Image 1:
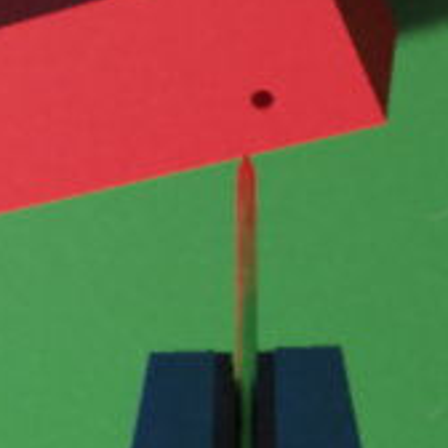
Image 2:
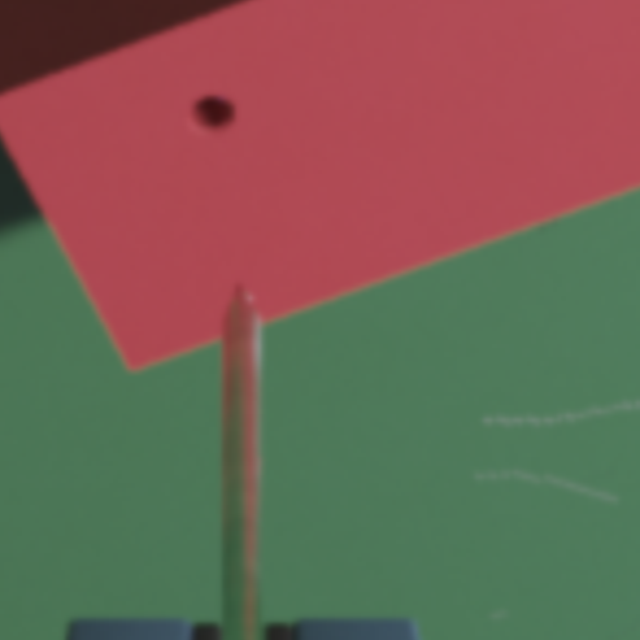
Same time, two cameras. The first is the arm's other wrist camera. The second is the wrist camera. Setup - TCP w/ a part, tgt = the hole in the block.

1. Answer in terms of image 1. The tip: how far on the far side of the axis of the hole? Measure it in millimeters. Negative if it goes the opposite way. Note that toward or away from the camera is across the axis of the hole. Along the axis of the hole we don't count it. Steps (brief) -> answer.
Image 1: tip at (246,154), hole at (263,100)
Image 2: tip at (240,284), hole at (211,115)
Let g be the gap along the axis, d the offset away from image 1's camera, and s the offset to the right in image 1
s ≈ -0.6 mm
In image 1 it looks 6.1 mm out along the axis: 0.62 g + 0.78 d = 6.1
In image 2 it looks 10.5 mm out along the axis: 0.62 g - 0.73 d - 0.3 s = 10.5
Solving: g = 13.4 mm, d = -2.8 mm
Answer: -2.8
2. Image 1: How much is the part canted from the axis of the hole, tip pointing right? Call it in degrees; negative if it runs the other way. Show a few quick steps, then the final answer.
Tip at (246,154)
30 mm back along its center line: (246,357)
If it were straight, that would be at (201,354)
The difference has a component of 44.4 px right
At about 10.44 px/mm, that's 44.4 / 10.44 = 4.3 mm
Its tail end leans asin(4.3 / 30) = 8° that way, so its tip points left
Answer: -8
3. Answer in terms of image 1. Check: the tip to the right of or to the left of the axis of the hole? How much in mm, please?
0.6 mm left
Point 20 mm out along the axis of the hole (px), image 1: (238,214)
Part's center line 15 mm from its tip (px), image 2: (241,454)
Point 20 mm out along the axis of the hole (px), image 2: (257,321)
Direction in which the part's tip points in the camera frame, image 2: [0.00, -0.72, 0.70]
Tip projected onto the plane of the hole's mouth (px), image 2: (211,150)
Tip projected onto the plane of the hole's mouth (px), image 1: (262,80)
